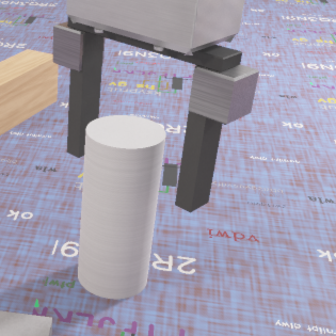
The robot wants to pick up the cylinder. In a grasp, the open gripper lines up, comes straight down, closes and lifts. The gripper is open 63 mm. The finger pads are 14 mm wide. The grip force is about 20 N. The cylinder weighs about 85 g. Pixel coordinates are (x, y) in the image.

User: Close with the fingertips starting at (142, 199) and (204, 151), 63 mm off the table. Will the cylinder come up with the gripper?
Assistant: No
